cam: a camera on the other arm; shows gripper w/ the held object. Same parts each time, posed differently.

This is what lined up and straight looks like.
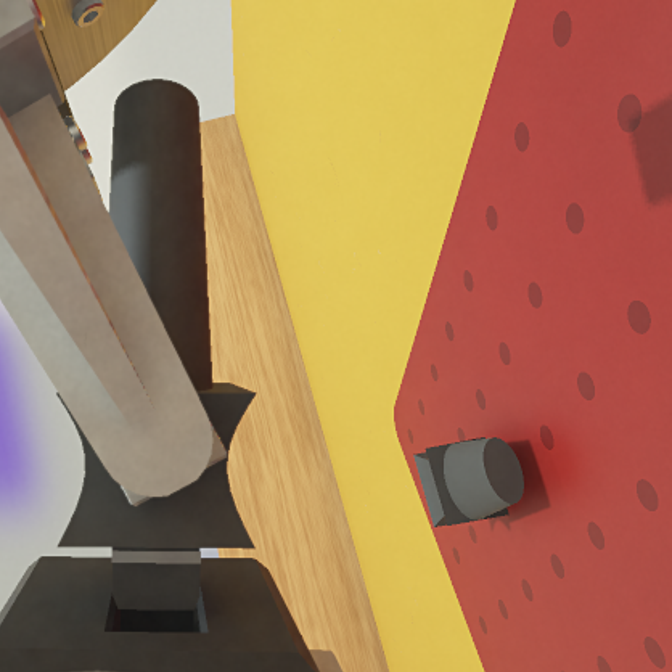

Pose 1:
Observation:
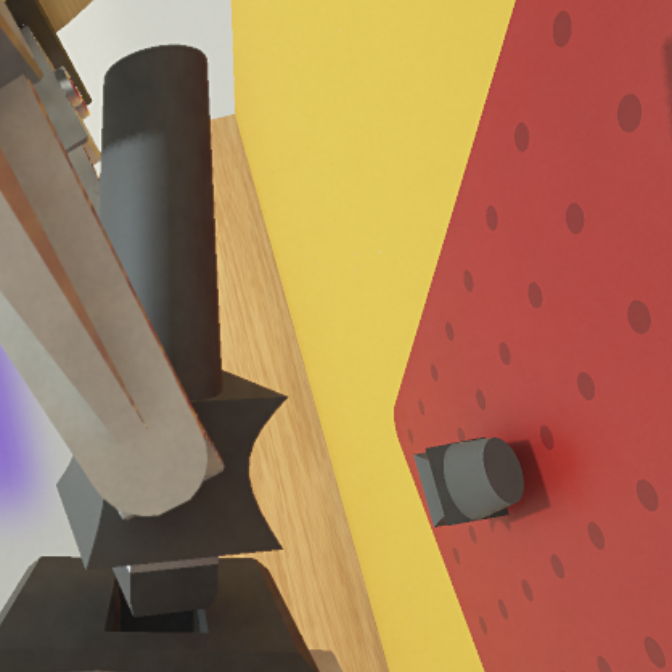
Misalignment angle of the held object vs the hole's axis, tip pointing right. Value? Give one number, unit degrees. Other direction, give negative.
0

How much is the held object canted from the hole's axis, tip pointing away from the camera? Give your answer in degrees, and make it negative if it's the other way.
7

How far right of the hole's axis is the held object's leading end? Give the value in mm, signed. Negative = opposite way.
-0.2

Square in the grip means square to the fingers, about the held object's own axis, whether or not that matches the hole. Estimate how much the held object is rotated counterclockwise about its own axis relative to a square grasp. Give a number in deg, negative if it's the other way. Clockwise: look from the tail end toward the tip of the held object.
17

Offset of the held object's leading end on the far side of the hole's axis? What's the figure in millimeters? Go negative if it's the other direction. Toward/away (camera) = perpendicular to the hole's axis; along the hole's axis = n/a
-2.0

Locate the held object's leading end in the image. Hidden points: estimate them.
(154, 581)

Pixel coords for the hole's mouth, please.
(156, 600)

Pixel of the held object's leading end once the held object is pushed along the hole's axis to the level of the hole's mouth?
(154, 606)

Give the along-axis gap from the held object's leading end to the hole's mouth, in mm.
3.1 mm

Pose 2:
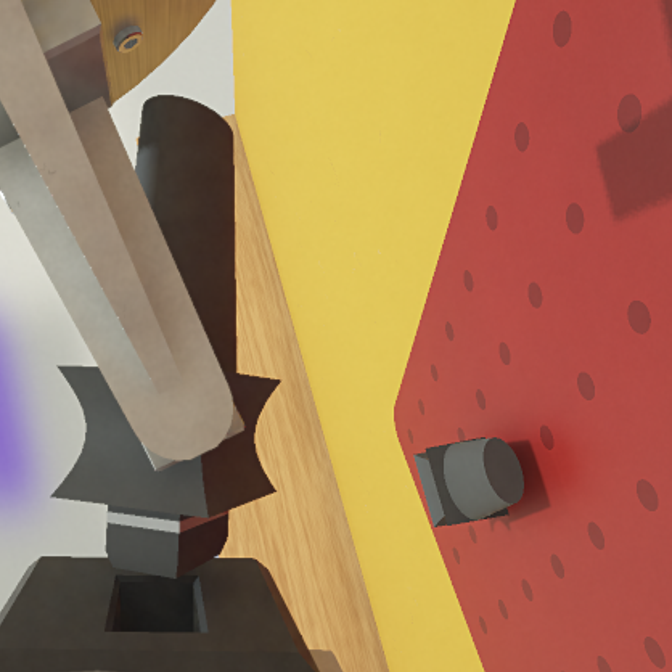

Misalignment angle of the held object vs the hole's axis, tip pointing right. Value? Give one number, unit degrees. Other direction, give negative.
-3

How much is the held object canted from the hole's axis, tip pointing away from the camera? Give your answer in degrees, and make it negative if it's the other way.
-3

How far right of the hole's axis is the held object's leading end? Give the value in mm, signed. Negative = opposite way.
1.7

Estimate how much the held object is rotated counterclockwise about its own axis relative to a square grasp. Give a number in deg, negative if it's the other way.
-25

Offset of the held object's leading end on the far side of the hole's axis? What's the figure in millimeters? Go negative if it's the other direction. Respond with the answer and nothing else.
6.0

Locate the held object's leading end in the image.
(169, 560)

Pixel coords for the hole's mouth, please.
(156, 600)

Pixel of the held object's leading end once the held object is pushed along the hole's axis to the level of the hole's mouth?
(169, 585)

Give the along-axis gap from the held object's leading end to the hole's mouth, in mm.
3.4 mm
